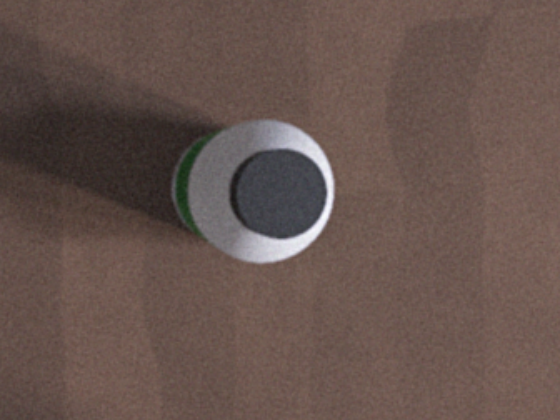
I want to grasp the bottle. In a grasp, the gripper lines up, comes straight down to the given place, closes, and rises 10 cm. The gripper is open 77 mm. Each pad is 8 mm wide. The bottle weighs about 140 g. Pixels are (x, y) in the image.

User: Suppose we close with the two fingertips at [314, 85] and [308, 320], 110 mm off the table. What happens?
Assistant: It slips out as the fingers close.
